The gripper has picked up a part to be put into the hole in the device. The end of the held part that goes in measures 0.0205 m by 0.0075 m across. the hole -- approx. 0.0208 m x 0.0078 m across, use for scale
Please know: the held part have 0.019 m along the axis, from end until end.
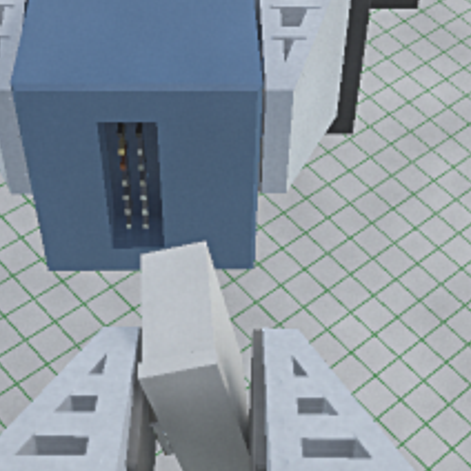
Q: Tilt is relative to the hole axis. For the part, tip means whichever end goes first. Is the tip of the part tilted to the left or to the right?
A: The tip is tilted to the left.

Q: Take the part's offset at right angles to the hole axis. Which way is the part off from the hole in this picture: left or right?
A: right

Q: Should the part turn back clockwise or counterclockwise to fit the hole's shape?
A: clockwise

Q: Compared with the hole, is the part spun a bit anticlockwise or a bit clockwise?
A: anticlockwise

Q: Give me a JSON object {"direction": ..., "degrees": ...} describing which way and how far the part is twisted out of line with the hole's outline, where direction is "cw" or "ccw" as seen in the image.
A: {"direction": "ccw", "degrees": 13.0}

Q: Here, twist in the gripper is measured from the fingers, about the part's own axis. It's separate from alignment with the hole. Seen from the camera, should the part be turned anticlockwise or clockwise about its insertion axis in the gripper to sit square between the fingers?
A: Clockwise

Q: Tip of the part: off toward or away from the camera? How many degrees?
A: Toward, 1.9°

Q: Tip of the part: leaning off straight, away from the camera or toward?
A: Toward

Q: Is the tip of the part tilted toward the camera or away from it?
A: toward

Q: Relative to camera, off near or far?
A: Near

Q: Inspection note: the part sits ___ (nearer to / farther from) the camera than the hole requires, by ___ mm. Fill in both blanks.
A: Nearer to, 2 mm

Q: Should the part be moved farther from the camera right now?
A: Yes
